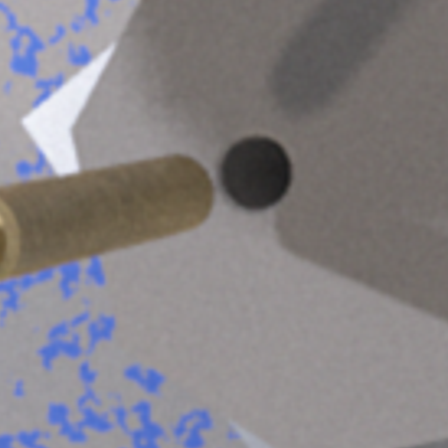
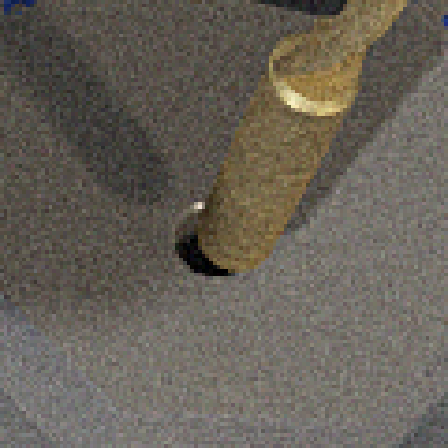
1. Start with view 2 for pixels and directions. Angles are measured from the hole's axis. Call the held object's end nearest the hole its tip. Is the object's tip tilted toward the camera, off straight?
No.
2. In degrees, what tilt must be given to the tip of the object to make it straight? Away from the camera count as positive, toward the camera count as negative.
-6°
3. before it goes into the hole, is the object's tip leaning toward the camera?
no
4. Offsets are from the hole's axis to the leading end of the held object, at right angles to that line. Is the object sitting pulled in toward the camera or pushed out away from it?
Pulled in toward the camera, 4.7 mm.
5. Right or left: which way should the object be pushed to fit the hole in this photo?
It should be pushed to the left.
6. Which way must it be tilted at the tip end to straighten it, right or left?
right
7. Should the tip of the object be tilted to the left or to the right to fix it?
The tip should be tilted to the right.
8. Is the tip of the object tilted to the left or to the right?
The tip is tilted to the left.
